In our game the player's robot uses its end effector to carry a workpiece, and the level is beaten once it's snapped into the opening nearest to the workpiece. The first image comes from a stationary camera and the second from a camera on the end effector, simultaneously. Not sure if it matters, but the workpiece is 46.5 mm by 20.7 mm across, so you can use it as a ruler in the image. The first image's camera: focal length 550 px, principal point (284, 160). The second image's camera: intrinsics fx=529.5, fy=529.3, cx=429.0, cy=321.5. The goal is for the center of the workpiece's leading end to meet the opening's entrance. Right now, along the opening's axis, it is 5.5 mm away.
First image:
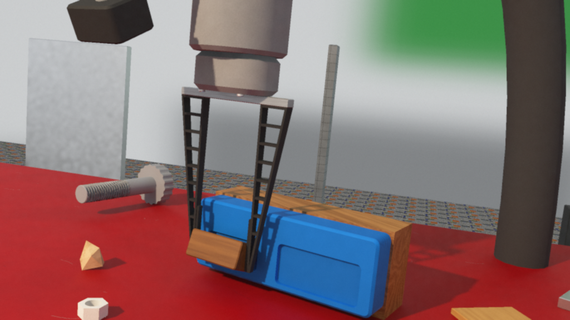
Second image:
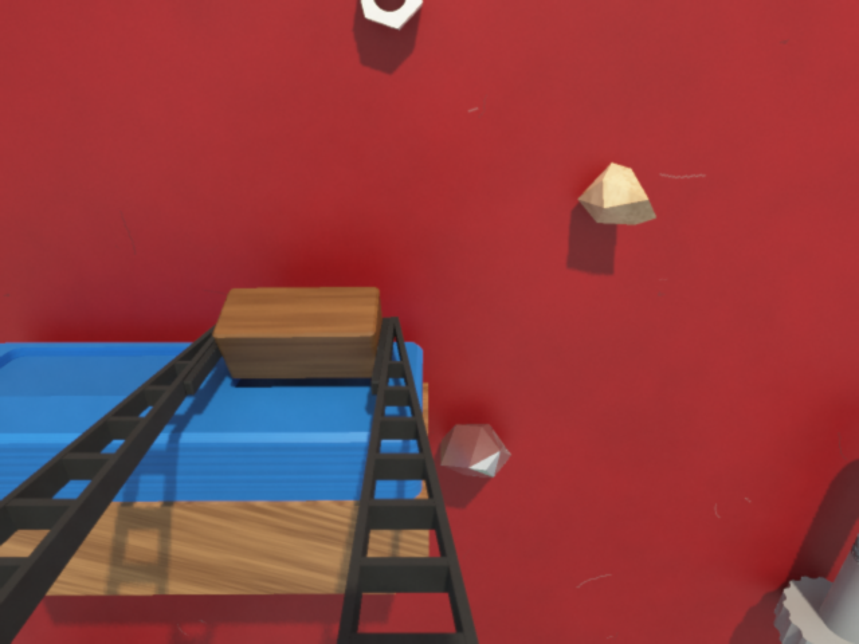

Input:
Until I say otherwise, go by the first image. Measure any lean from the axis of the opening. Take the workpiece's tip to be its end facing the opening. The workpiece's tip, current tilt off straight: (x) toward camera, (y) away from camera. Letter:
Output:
y
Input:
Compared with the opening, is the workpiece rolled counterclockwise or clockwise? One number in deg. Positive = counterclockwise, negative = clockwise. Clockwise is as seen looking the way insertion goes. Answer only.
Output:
0
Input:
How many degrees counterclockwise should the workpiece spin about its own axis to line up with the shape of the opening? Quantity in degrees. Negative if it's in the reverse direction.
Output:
0
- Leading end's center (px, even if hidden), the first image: (227, 251)
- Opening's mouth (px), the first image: (232, 250)
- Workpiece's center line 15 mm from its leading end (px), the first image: (216, 249)
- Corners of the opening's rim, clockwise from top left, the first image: (209, 229), (258, 243), (256, 271), (207, 256)
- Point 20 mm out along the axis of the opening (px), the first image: (215, 255)
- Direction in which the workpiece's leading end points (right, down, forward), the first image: [0.45, 0.27, 0.85]
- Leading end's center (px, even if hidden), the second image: (310, 354)
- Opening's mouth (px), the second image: (312, 368)
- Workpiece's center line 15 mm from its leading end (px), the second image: (301, 321)
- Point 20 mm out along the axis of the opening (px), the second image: (305, 313)
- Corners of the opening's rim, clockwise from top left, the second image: (249, 352), (387, 352), (382, 387), (227, 387)
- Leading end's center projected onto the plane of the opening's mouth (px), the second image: (312, 368)
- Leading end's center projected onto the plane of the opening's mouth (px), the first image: (232, 250)
